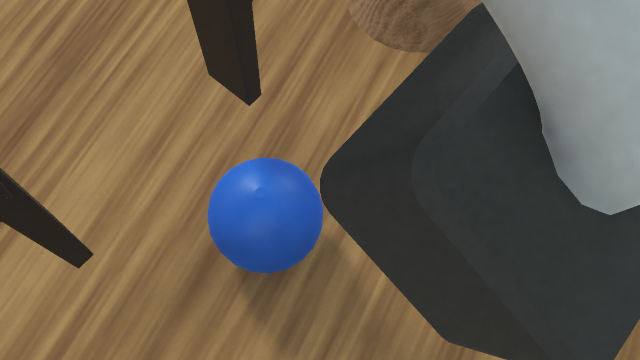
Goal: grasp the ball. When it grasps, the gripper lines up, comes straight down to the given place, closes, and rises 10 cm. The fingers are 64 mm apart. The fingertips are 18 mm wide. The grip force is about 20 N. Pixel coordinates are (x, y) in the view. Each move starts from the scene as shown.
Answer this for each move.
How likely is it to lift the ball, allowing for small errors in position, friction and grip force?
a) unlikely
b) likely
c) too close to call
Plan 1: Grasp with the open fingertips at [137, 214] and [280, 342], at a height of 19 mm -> a
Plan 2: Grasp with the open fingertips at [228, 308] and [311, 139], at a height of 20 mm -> b
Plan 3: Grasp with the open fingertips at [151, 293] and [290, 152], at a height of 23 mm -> b
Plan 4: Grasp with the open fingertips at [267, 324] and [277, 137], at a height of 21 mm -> b
